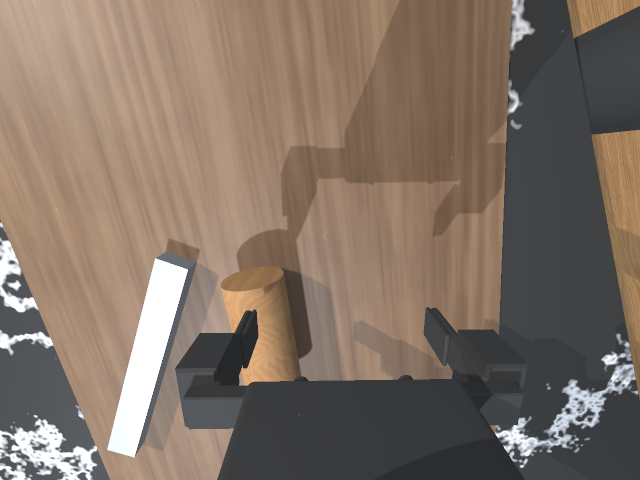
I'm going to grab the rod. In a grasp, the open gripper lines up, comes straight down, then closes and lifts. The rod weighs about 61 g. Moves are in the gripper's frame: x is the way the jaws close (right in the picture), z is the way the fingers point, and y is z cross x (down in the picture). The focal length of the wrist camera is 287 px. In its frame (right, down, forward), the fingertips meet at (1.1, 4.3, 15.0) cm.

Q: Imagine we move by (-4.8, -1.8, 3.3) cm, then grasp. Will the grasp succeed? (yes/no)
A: no
